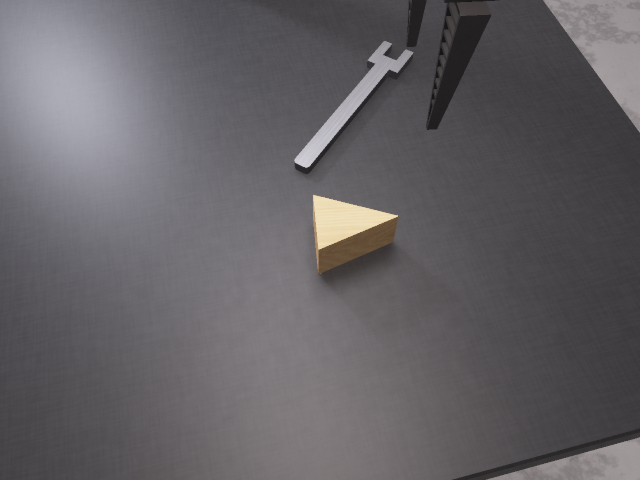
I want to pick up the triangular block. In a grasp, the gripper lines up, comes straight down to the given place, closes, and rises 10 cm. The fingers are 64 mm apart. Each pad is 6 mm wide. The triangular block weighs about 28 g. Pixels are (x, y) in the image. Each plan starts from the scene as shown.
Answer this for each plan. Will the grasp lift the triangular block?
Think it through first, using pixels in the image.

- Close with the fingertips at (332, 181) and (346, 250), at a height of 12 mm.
Way in: a finger hits the triangular block at (344, 237).
Answer: No

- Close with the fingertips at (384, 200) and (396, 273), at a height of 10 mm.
Way in: clear.
The fingers overlap it by 25 mm from their tips.
Width at the pads: 5 mm
Once gripped, the pads press on it about 20° from head-on.
Weight: about 28 g
Center of mass: (342, 232), 36 mm horizontally from the middle of where it's gripped
The pads can hold that.
Answer: Yes

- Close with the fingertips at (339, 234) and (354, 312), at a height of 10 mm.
Way in: a finger hits the triangular block at (343, 212).
Answer: No
